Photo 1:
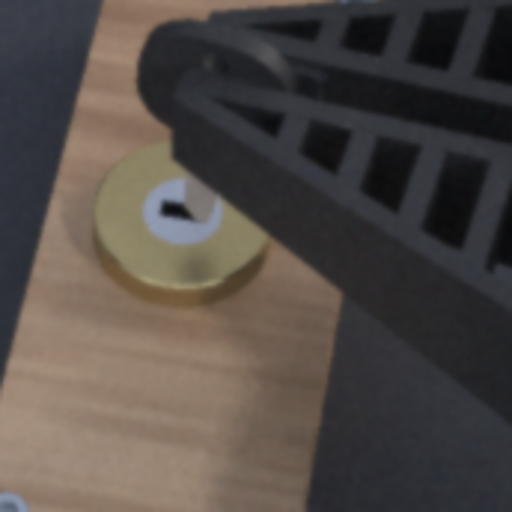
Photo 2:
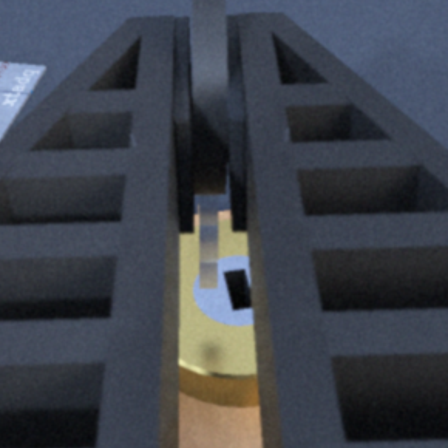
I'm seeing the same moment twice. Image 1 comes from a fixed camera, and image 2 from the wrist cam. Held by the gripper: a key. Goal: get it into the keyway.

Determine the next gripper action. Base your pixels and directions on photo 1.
Twist the key 9° anticlockwise, as seen from its top. Move the key 3.3 mm to the left and 5.1 mm further from the camera. Then guide it straight in.
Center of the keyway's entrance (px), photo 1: (182, 211)
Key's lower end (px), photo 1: (204, 216)
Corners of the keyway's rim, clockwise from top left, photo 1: (162, 199), (207, 207), (203, 223), (158, 215)
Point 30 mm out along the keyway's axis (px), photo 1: (188, 91)
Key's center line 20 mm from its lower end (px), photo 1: (211, 134)
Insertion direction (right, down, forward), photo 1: [-0.05, 0.68, 0.73]
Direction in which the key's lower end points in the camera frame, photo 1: [-0.06, 0.69, 0.72]
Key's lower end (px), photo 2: (208, 282)
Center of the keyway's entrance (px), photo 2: (238, 289)
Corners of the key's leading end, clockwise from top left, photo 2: (199, 277), (217, 277), (217, 288), (199, 288)
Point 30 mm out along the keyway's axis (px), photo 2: (235, 105)
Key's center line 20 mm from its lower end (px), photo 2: (208, 158)
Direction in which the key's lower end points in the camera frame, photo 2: [0.01, 0.86, 0.51]
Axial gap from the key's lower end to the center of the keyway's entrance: 6.2 mm
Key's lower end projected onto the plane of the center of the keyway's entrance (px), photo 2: (209, 317)
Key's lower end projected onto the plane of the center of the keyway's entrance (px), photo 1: (203, 240)
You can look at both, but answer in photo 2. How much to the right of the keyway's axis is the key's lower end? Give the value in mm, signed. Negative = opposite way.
-3.9
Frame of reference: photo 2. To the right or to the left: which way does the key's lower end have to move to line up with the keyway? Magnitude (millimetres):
3.9 mm right
